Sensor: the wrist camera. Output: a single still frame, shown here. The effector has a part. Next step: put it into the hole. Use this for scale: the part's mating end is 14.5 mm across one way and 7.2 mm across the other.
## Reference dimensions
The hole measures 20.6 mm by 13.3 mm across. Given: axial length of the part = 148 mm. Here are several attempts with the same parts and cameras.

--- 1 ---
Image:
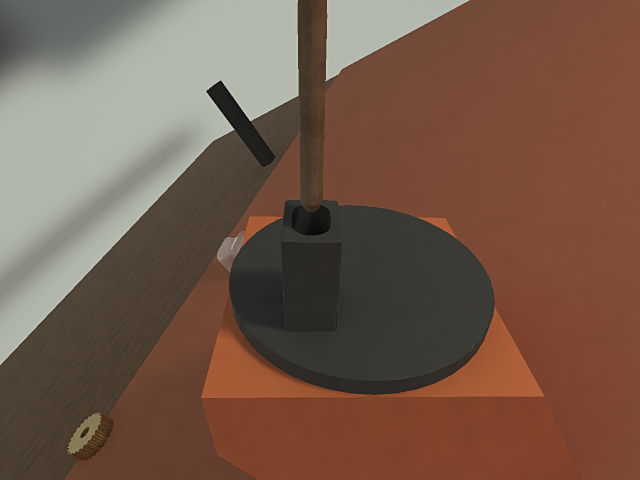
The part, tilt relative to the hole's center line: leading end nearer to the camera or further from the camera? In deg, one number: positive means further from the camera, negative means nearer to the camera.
0
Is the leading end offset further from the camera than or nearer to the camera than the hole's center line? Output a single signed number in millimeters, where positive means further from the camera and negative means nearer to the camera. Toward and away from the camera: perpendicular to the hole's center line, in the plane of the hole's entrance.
0.0
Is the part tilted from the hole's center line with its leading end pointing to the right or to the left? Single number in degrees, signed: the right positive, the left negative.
0
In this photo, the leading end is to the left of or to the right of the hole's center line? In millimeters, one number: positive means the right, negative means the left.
0.0
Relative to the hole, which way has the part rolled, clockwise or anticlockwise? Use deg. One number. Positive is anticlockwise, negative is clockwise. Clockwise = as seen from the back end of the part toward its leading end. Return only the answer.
0
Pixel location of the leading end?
[311, 205]
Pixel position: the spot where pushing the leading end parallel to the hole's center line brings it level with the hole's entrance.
[311, 218]

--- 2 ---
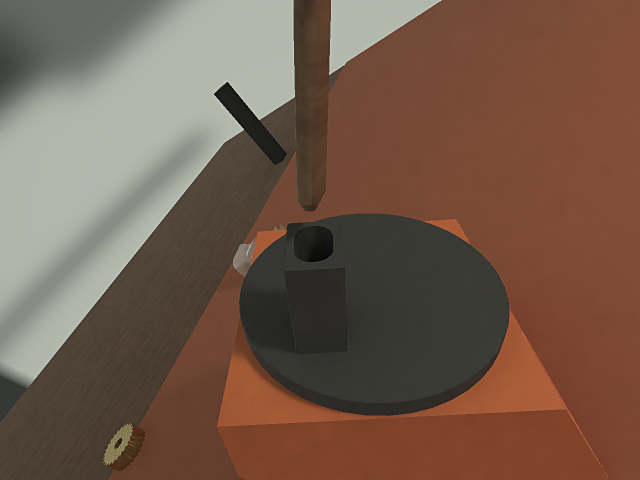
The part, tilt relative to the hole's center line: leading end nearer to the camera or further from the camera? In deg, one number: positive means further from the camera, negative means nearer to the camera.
-1
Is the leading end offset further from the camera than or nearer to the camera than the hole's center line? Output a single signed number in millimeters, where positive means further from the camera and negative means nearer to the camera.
5.8
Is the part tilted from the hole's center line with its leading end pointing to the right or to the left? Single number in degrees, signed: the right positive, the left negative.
-5
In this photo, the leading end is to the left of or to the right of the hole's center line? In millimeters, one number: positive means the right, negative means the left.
0.5
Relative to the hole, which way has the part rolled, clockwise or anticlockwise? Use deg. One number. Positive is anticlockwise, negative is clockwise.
-17
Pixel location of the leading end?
[311, 205]
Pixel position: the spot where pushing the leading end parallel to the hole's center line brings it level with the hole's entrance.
[314, 232]

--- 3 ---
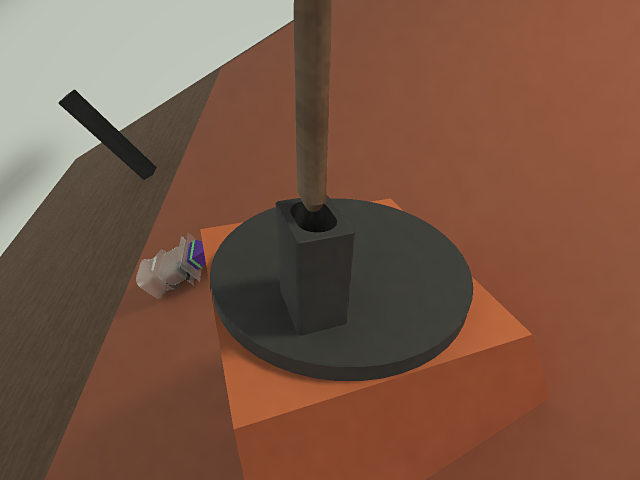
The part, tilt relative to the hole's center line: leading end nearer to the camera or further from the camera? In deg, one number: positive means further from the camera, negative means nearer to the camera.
0
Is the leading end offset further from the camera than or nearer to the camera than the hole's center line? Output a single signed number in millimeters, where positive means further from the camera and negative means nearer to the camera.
2.3
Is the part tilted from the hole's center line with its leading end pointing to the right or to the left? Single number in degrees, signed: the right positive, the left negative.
0
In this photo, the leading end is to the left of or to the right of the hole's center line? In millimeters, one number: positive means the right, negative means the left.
-0.7
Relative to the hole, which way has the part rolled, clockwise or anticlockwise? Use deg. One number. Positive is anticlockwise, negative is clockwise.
0
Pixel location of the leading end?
[311, 205]
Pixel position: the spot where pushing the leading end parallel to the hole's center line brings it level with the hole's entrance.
[311, 211]

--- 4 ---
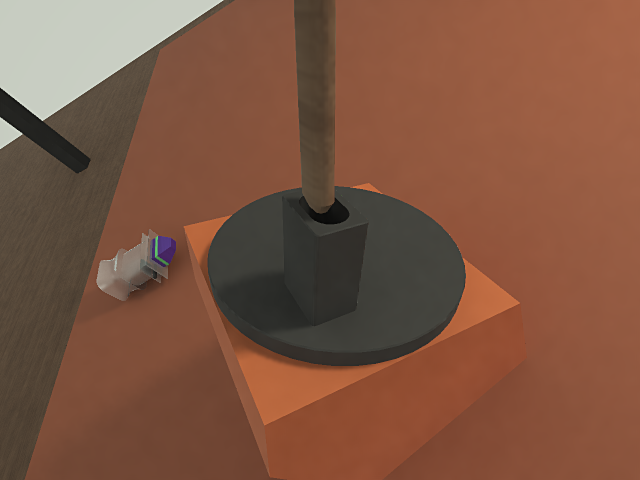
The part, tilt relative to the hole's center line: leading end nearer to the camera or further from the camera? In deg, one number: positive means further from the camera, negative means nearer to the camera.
-3
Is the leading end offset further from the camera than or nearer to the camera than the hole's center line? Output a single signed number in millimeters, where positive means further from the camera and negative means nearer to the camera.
-1.1
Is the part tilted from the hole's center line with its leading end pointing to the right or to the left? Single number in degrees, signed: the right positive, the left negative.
3
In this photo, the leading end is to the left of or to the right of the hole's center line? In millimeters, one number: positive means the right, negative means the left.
-1.9
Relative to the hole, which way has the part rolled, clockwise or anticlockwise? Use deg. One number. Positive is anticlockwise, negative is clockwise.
-1
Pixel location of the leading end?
[318, 207]
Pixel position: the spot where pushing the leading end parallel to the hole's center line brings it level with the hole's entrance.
[318, 208]

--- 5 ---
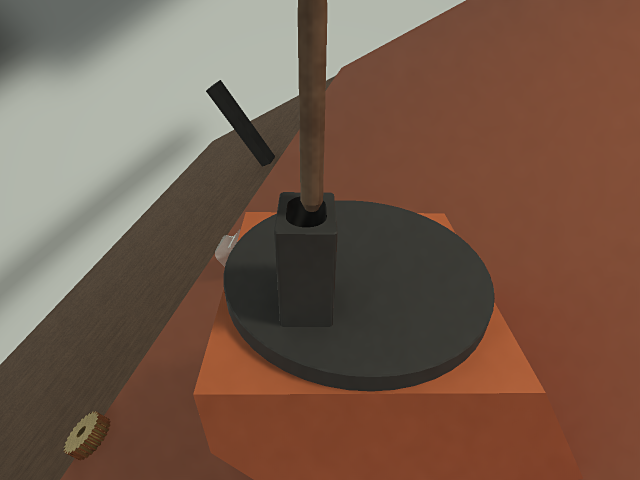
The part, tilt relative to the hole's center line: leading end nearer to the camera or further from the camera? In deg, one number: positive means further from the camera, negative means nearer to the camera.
0
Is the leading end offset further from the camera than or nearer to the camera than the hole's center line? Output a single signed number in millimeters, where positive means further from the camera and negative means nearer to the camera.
1.2
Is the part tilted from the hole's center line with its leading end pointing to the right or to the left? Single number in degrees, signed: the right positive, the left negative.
0
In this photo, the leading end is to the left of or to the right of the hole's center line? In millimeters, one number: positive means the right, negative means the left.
1.8
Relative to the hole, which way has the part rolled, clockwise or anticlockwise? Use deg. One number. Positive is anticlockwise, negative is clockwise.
0
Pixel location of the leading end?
[311, 205]
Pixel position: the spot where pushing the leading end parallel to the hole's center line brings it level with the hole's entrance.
[311, 208]

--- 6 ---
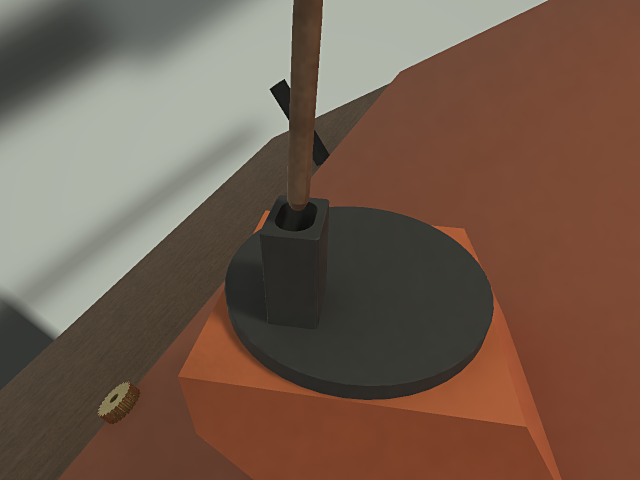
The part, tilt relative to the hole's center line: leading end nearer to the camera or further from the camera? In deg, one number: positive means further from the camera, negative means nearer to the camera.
1
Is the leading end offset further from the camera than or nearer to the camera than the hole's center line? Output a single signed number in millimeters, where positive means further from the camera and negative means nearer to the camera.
-1.3
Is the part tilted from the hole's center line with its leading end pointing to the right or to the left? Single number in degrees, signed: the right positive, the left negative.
-4
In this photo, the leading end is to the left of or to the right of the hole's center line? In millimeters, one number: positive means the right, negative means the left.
0.4
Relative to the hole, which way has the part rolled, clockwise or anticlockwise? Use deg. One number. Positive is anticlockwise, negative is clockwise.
9
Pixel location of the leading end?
[297, 204]
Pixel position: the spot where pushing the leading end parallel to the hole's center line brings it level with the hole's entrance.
[298, 216]

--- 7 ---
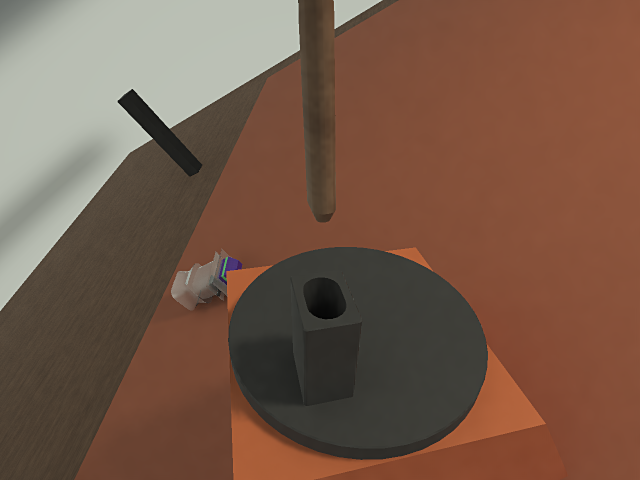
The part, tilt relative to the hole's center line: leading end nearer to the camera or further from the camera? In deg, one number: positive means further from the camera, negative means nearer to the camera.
-7
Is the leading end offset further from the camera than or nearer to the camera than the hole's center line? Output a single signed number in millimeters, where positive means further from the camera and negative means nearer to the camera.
6.3
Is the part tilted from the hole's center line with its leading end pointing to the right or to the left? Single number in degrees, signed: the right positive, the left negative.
3
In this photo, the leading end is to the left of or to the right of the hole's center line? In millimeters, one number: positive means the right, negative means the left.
-1.6
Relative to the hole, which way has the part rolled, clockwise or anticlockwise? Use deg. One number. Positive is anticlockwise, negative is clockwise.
0
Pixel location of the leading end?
[321, 216]
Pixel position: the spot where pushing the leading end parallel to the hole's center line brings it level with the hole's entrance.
[319, 284]
